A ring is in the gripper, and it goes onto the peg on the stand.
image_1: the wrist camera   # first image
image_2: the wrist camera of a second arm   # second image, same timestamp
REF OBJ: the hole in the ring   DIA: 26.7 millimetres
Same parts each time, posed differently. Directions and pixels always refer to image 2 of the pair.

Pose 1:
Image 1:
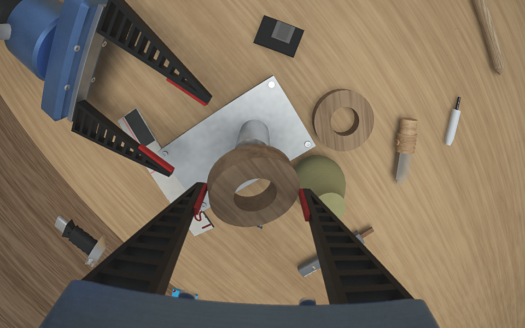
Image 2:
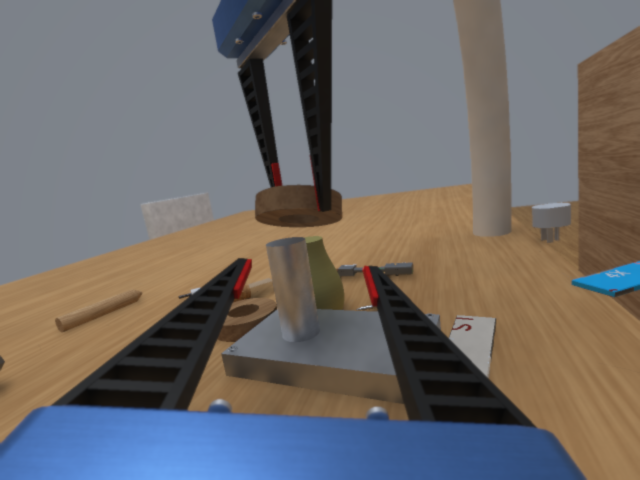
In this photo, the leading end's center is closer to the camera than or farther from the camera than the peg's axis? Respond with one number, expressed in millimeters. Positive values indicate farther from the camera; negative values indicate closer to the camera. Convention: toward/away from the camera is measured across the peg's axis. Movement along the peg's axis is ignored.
4.9
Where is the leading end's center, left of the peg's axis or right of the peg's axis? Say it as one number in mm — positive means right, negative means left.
10.9
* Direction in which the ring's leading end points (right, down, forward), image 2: [0.02, 0.99, -0.16]

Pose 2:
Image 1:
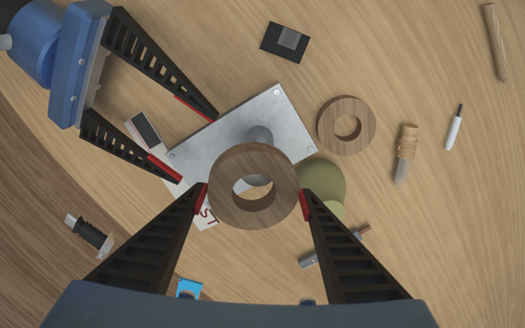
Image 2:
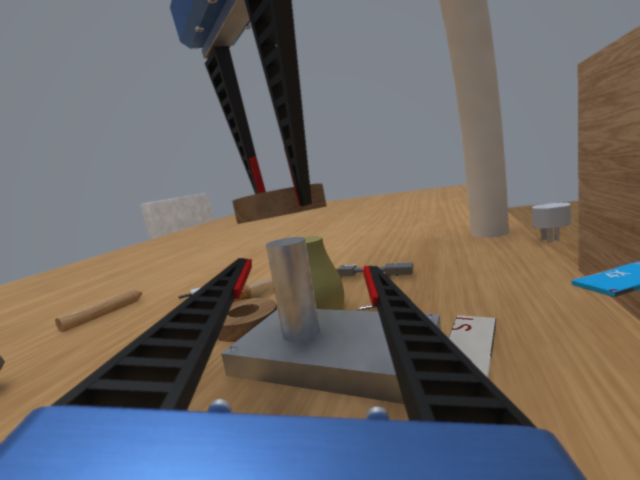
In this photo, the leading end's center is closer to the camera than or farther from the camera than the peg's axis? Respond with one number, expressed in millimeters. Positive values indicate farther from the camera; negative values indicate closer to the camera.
-3.1
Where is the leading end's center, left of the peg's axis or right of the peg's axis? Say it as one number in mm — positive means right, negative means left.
1.0
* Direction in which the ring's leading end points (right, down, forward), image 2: [0.19, 0.98, 0.10]

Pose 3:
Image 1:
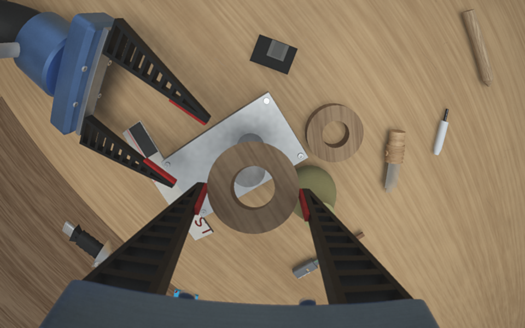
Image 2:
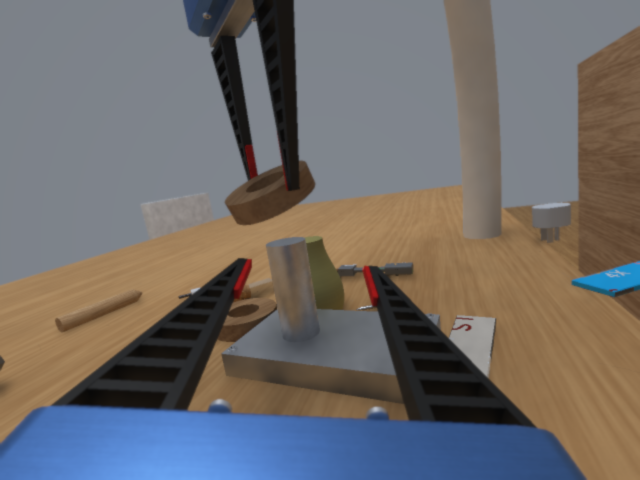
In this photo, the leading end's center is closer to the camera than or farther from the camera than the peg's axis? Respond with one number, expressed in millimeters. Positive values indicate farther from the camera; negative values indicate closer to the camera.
5.2
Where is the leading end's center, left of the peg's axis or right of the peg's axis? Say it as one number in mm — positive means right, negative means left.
-1.9
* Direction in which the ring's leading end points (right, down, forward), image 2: [0.40, 0.82, 0.42]

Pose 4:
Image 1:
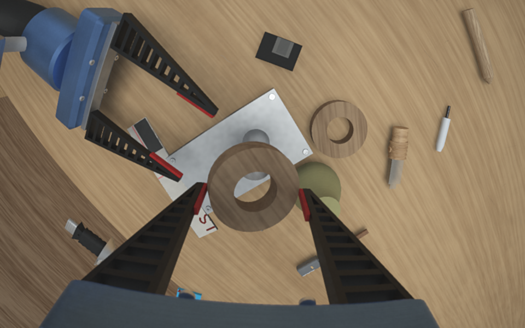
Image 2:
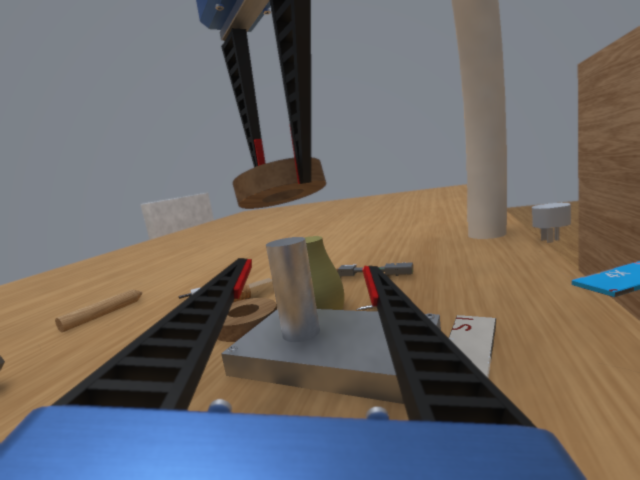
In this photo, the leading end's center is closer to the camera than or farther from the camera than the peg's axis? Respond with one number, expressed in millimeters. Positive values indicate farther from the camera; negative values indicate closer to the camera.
-0.6
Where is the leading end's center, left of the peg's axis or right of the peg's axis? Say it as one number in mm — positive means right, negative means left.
3.4
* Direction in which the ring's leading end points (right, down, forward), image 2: [0.26, 0.96, -0.05]

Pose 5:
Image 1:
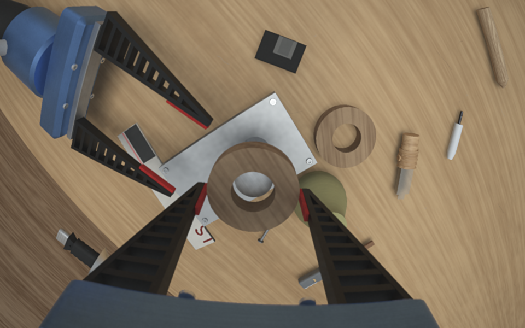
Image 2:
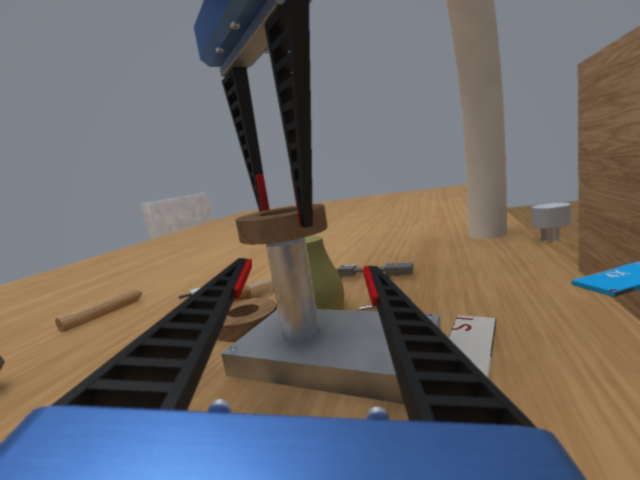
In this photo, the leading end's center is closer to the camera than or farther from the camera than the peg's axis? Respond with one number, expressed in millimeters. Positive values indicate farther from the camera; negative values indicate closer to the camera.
0.0
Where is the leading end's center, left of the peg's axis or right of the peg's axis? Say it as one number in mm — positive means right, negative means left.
0.0
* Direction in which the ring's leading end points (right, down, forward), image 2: [0.15, 0.97, 0.19]
